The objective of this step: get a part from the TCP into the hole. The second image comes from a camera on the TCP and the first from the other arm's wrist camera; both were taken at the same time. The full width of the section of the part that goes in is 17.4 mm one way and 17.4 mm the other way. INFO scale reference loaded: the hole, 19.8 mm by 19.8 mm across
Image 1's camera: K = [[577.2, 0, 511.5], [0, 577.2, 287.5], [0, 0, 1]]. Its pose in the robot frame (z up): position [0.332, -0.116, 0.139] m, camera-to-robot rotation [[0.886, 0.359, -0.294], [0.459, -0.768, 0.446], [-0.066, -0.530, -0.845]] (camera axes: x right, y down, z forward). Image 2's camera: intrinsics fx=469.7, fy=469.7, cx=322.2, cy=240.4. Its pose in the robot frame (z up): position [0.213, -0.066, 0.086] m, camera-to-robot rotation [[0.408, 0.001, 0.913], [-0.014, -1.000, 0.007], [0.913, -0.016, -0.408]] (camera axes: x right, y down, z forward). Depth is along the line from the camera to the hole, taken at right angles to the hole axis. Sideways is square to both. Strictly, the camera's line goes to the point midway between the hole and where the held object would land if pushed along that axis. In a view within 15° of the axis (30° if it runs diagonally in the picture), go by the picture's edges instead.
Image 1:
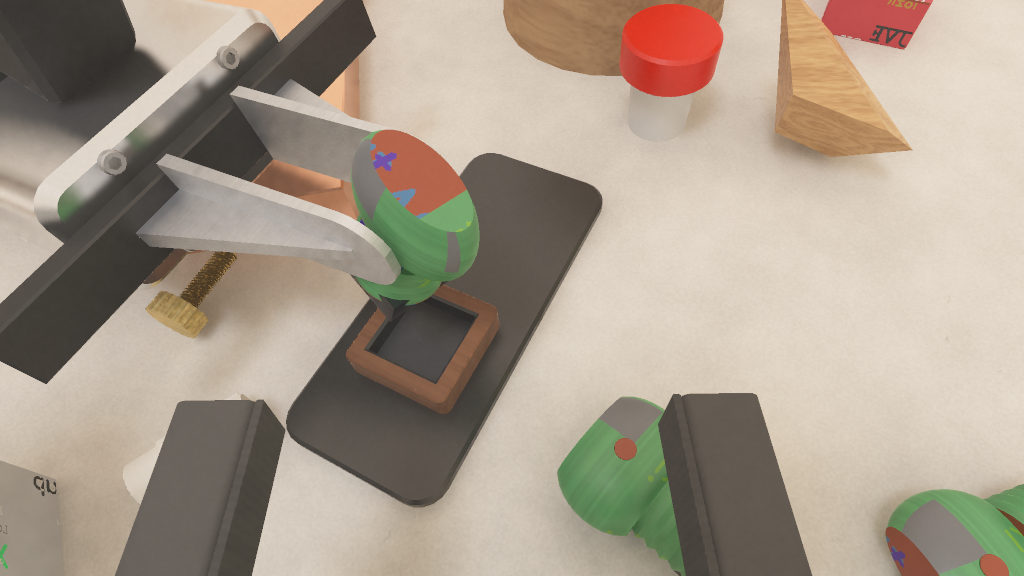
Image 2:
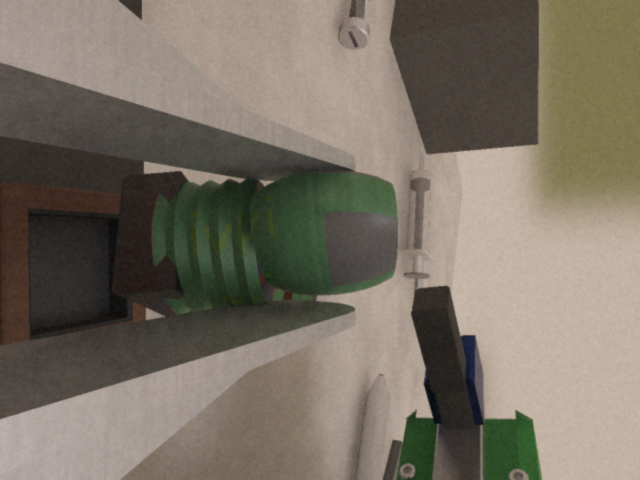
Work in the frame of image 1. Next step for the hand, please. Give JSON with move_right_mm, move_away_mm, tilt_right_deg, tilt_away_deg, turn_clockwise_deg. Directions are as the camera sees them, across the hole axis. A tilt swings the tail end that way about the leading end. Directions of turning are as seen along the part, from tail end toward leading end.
{"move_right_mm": 0.4, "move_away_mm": -6.1, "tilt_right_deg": -16, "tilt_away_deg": 15, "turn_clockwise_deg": -18}
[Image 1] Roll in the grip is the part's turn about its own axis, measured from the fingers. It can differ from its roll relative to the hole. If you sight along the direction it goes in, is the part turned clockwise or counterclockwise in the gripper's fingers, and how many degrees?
Clockwise, 19 degrees
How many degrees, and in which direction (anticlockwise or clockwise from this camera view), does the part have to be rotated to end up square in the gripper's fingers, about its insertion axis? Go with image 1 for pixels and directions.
19°, anticlockwise
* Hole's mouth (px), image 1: [422, 331]
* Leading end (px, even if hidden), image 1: [395, 273]
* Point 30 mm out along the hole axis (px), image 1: [393, 264]
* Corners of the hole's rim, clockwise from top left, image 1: [410, 287], [475, 315], [435, 380], [367, 348]
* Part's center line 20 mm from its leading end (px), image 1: [407, 231]
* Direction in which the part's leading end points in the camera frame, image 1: [-0.29, 0.41, 0.87]
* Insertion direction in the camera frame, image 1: [0.07, 0.53, 0.85]
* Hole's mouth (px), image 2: [86, 270]
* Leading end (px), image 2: [142, 251]
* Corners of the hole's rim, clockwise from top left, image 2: [32, 212], [128, 218], [130, 317], [33, 336]
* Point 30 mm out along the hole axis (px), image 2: [224, 272]
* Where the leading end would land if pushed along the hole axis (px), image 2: [60, 252]
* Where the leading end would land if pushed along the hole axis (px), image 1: [412, 313]
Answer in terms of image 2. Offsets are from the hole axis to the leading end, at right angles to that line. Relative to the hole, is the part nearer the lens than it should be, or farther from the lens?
Nearer
